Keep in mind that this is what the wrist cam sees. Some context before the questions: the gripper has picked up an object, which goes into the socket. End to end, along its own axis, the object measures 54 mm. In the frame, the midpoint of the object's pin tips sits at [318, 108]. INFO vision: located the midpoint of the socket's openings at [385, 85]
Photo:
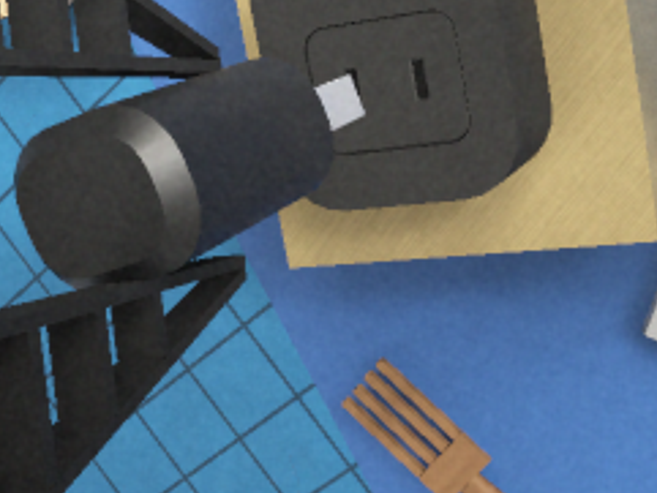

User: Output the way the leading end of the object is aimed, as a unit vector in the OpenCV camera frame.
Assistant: [0.38, -0.25, 0.89]

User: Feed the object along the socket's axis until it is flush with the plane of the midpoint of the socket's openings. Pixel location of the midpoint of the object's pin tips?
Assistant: [392, 80]

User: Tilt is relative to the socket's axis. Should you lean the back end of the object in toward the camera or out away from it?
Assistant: toward

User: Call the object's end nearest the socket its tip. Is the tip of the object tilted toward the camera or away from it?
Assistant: toward

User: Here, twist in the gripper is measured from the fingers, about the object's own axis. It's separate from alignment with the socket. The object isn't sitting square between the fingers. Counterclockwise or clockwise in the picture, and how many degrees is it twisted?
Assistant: Counterclockwise, 11°

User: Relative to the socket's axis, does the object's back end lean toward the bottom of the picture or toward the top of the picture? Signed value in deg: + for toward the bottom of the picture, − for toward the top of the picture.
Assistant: 1

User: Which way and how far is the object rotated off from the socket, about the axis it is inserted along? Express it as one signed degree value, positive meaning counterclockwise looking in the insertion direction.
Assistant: +11°
